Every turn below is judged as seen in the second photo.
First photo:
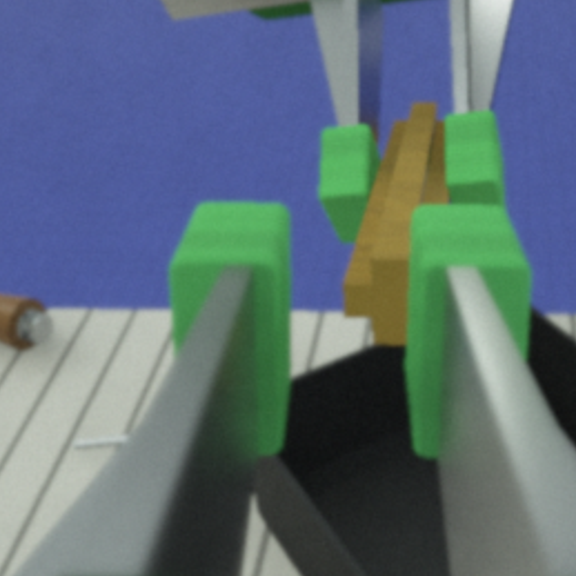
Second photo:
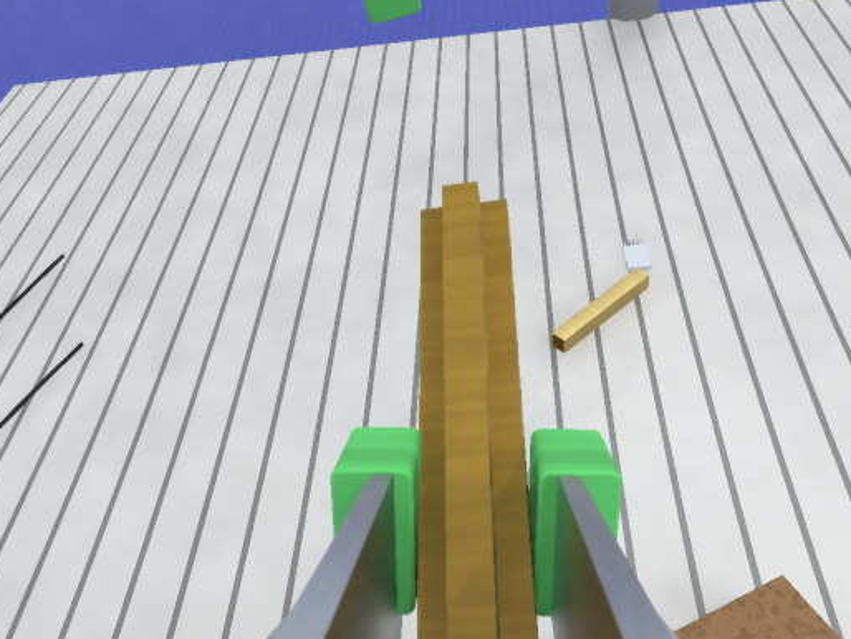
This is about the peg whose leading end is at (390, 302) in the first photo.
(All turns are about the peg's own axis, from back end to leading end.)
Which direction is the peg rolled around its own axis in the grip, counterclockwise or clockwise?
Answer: counterclockwise

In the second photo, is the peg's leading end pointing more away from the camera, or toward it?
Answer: away

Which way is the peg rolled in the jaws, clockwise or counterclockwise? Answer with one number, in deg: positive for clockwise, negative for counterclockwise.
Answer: -8
